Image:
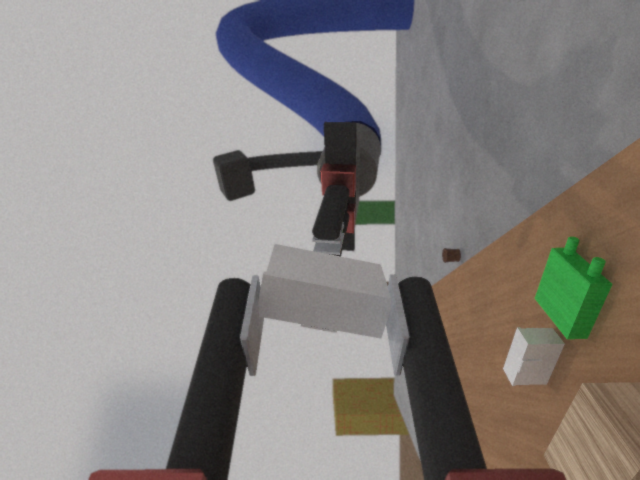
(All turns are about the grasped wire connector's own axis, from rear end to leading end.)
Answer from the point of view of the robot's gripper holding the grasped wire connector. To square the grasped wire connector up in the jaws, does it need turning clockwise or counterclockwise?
Counterclockwise
